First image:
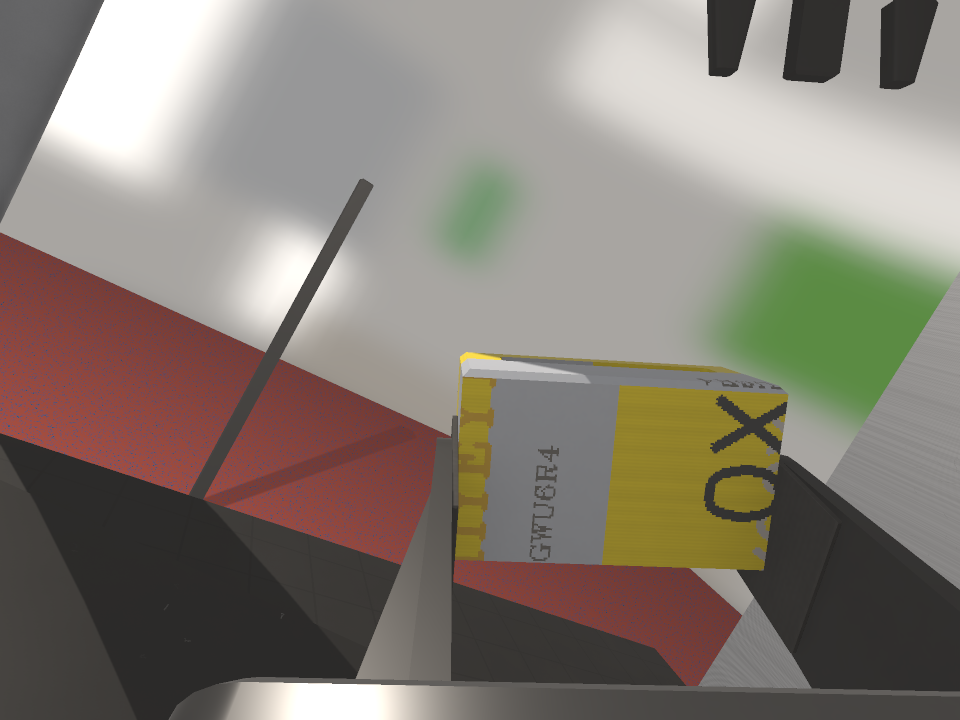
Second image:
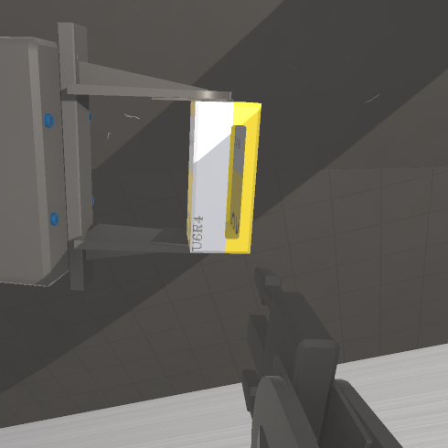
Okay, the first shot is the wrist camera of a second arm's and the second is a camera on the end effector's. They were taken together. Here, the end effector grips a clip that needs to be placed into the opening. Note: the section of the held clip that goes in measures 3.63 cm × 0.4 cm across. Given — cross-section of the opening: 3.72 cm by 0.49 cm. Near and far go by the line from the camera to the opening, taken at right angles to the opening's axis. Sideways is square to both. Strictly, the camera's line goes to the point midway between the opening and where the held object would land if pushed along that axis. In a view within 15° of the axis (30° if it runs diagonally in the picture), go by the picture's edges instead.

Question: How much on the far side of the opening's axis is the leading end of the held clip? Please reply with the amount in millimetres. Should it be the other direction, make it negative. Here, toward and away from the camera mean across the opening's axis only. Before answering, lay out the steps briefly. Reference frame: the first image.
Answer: Leading end at (810, 78), opening at (607, 364)
Gap along the axis ≈ 49.3 mm
Pushed straight in, it lands at (770, 373)
Its miss has a component of 8.9 px away from the camera
Scale that way ≈ 0.71 px/mm
Offset = 8.9 / 0.71 = 12.5 mm
Final answer: 12.5
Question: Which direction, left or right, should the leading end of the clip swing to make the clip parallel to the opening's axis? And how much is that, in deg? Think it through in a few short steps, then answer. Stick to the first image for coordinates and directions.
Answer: Leading end at (810, 78)
10 mm back along its center line: (819, 13)
If it were straight, that would be at (819, 13)
The difference has a component of 0.1 px right
At about 7.0 px/mm, that's 0.1 / 7.0 = 0.0 mm
Its tail end leans asin(0.0 / 10) = 0° that way
Final answer: 0°
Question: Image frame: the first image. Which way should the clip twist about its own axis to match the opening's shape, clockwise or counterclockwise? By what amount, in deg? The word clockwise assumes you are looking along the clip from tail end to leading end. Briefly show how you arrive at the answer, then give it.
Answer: Across its leading end, its midline runs from (712, 71) to (907, 85)
Matched to the opening, that would run from (713, 69) to (904, 87)
So it's rolled about 3° clockwise
Final answer: Counterclockwise, 3°
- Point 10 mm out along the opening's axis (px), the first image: (613, 306)
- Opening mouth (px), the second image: (235, 184)
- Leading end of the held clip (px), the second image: (255, 326)
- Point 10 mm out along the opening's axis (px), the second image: (239, 189)
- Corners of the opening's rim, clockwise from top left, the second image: (231, 125), (246, 125), (238, 239), (224, 238)
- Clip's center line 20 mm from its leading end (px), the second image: (269, 362)
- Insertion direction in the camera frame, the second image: [-0.04, -0.35, 0.94]
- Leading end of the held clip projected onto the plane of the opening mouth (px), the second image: (232, 269)
